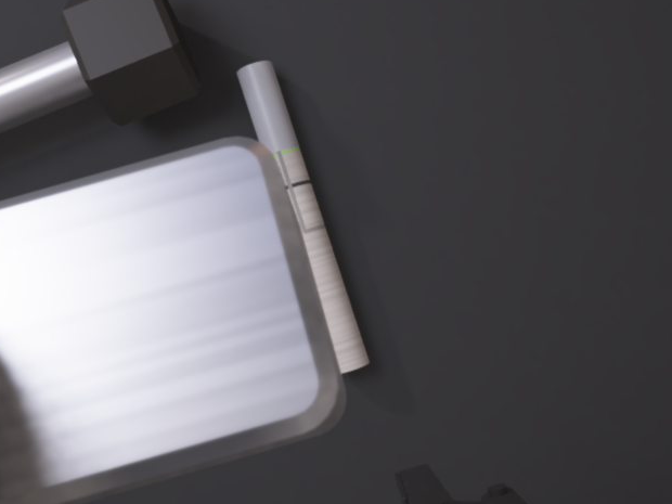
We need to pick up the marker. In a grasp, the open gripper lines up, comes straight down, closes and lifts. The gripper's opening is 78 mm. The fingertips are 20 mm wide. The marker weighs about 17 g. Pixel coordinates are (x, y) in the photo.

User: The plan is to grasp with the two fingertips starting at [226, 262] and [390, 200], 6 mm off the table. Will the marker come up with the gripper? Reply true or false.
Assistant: true
